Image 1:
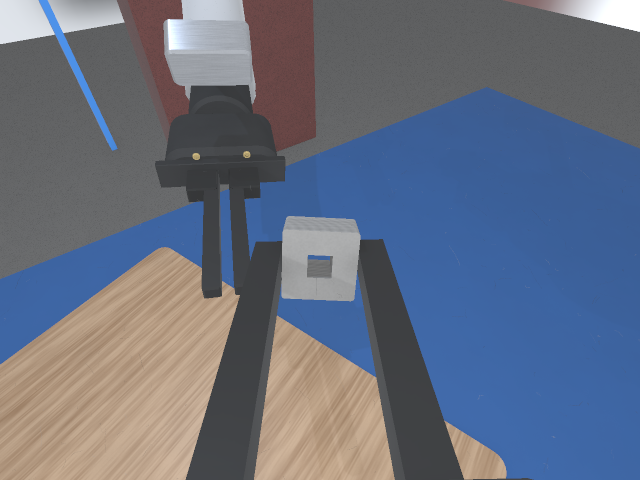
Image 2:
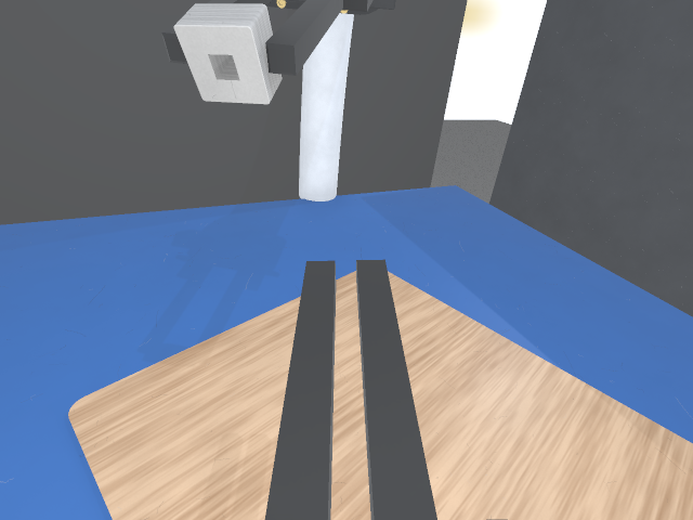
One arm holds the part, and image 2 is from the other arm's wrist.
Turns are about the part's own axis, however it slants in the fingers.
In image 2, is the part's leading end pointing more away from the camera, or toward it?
Toward

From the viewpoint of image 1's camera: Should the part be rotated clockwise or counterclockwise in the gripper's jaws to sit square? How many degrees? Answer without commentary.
4 degrees counterclockwise

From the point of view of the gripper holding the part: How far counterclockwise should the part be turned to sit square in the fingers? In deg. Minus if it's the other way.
4

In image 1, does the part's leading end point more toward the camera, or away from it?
Away

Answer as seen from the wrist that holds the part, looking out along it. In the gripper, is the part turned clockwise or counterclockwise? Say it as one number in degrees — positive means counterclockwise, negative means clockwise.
-4
